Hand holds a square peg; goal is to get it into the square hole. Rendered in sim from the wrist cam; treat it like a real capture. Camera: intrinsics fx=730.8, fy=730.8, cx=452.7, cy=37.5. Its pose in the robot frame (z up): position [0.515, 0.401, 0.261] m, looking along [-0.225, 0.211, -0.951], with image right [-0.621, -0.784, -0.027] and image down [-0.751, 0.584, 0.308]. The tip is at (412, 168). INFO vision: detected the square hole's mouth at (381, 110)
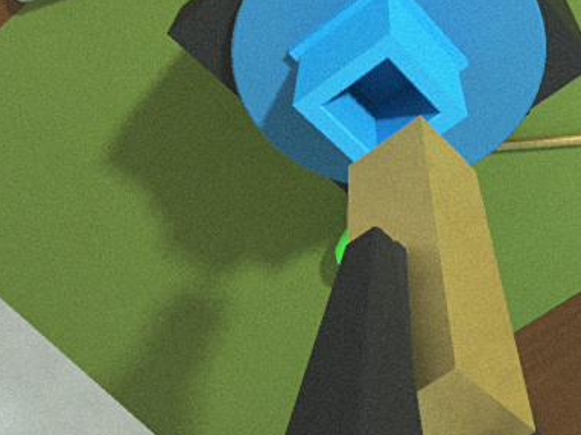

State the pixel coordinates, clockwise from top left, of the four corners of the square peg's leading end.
(348, 166), (420, 115), (475, 170), (406, 217)

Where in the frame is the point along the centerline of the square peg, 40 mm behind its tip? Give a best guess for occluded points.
(434, 361)

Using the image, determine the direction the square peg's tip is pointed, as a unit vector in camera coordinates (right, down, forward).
[-0.12, -0.47, 0.88]

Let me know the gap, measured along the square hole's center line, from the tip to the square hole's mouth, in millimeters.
25 mm

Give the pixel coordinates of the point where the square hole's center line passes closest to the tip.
(384, 186)

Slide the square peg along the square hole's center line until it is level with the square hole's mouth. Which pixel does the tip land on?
(406, 94)

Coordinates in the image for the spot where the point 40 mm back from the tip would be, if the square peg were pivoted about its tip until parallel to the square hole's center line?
(429, 360)

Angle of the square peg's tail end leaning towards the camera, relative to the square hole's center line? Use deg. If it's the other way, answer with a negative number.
0

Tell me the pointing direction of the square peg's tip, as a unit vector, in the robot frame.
[0.23, 0.00, -0.97]

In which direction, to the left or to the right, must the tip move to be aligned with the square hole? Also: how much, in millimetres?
Left, 5 mm

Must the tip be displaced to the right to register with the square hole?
No

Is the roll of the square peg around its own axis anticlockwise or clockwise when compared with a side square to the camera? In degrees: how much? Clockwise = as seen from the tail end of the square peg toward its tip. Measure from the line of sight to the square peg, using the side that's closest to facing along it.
Anticlockwise, 34 degrees

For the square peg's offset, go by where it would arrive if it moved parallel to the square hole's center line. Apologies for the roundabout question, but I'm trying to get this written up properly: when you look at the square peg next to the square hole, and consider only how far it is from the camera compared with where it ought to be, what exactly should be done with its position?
Move it farther from the camera

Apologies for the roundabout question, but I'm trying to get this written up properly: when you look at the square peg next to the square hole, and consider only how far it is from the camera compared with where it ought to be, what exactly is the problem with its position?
It's too close to the camera

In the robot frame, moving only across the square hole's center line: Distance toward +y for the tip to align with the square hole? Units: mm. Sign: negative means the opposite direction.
6

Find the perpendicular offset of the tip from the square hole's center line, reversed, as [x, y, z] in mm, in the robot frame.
[0.4, 6.3, 0.1]

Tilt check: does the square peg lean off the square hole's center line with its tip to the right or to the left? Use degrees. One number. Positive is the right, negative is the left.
-1

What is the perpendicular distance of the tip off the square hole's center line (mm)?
6 mm
